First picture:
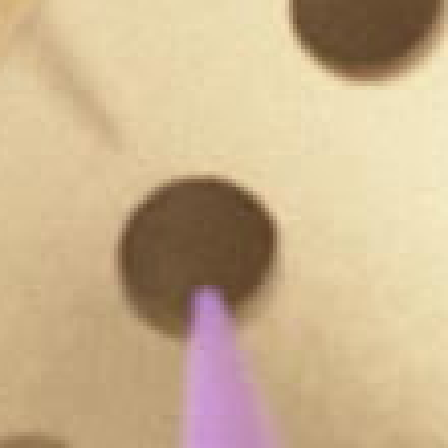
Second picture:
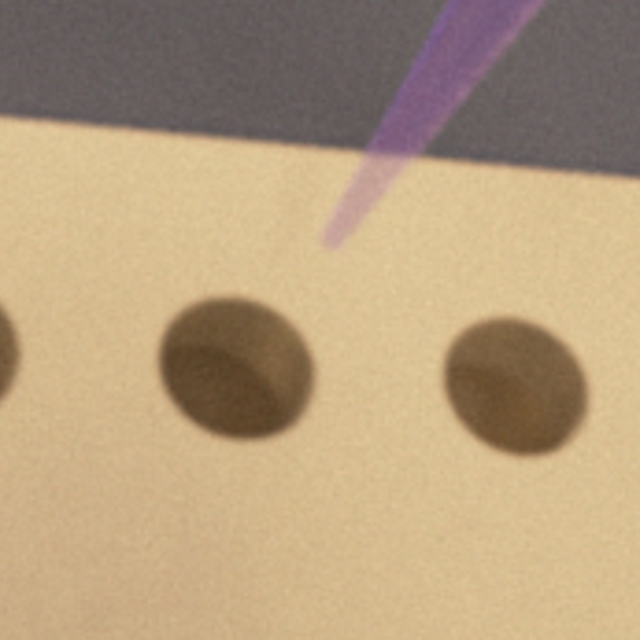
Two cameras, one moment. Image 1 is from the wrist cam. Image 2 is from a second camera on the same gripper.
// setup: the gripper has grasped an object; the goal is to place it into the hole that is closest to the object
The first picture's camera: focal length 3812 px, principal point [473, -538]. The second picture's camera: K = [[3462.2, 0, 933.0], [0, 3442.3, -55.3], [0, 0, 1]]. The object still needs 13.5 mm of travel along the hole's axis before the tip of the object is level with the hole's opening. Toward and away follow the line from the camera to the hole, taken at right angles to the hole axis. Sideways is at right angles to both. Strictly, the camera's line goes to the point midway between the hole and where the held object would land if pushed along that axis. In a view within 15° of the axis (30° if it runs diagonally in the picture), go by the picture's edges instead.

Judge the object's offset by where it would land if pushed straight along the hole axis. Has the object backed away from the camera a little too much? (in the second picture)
Yes
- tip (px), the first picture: [208, 301]
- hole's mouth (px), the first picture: [199, 258]
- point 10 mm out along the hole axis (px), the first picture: [205, 301]
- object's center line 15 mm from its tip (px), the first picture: [220, 377]
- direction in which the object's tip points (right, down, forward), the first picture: [-0.10, -0.01, 0.99]
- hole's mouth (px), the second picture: [237, 367]
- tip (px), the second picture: [331, 241]
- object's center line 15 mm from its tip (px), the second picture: [432, 91]
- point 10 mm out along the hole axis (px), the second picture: [297, 279]
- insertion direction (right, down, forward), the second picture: [-0.45, 0.54, 0.71]
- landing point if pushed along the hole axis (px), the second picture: [249, 361]
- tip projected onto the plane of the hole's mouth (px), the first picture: [200, 243]

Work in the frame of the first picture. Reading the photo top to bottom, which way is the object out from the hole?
Toward the top

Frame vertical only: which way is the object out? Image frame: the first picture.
Toward the top
